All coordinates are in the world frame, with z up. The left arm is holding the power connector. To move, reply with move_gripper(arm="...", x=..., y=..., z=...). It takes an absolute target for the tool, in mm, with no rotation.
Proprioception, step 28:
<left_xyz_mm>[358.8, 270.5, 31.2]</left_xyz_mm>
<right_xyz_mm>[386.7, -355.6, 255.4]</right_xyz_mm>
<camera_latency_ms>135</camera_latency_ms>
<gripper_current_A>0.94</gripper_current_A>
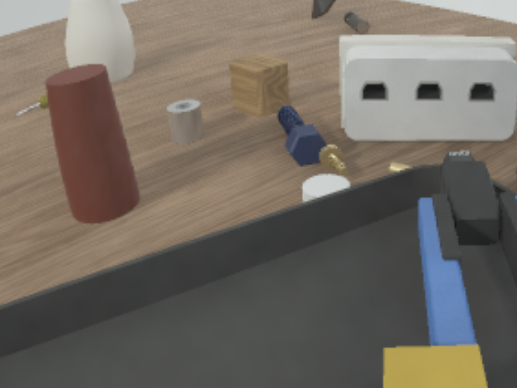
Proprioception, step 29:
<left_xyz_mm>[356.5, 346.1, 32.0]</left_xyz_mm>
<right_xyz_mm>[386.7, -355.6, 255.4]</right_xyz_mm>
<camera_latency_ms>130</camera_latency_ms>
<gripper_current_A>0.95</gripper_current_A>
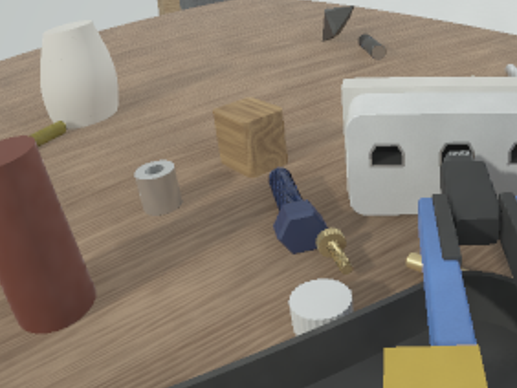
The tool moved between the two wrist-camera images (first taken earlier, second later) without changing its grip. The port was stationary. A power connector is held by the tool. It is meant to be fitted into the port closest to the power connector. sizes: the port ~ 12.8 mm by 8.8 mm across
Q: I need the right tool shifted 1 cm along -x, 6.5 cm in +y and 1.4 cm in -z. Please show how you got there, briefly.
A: Now at [386.7, -355.6, 255.4]
Move by [-10.0, 65.0, -14.0]
x: 386.7 - 10.0 = 376.7
y: -355.6 + 65.0 = -290.6
z: 255.4 - 14.0 = 241.4
So: move_gripper(arm="right", x=376.7, y=-290.6, z=241.4)
